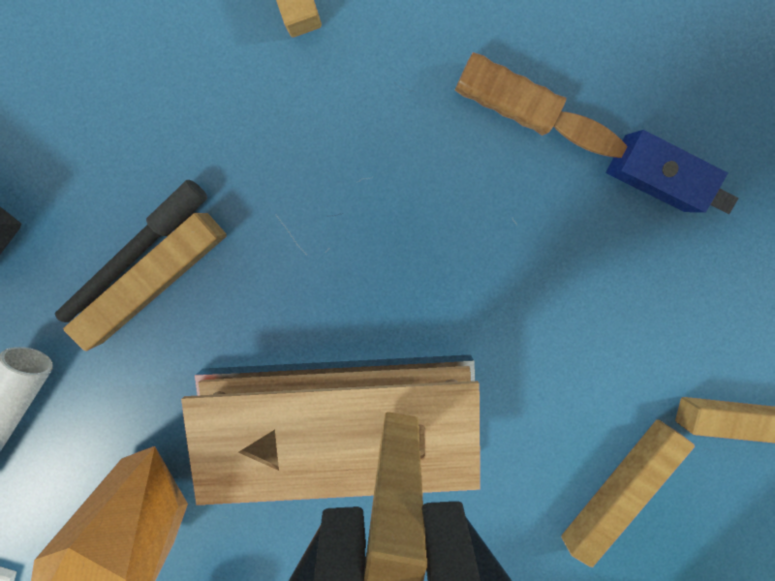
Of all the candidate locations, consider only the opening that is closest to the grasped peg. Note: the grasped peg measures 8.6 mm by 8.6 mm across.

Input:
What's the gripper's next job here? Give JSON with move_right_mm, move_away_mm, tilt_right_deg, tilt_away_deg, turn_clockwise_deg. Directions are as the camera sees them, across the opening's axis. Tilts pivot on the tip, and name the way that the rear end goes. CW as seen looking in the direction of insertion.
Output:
{"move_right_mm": 1.5, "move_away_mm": 5.8, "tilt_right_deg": 4, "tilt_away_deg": 3, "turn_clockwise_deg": -12}

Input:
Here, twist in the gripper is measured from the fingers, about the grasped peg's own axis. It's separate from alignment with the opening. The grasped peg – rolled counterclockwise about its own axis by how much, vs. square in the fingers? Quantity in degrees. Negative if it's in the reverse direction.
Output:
-12

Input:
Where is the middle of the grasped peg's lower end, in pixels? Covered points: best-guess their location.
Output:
x=399, y=429

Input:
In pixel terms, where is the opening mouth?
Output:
x=406, y=443

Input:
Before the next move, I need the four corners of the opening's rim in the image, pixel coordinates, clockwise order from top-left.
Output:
x=387, y=427, x=424, y=425, x=425, y=458, x=389, y=460

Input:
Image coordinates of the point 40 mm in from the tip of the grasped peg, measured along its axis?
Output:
x=395, y=539

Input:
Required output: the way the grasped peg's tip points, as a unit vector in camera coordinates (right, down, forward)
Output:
[0.05, -0.14, 0.99]

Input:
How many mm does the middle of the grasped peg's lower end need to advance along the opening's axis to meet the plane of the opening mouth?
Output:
2.8 mm

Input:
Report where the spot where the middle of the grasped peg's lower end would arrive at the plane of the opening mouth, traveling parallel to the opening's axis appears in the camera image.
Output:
x=398, y=423

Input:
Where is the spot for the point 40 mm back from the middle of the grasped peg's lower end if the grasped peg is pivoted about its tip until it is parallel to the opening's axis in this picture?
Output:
x=411, y=549

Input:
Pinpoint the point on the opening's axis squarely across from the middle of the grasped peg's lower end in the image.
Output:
x=407, y=448

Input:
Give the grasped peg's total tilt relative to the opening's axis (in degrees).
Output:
5°
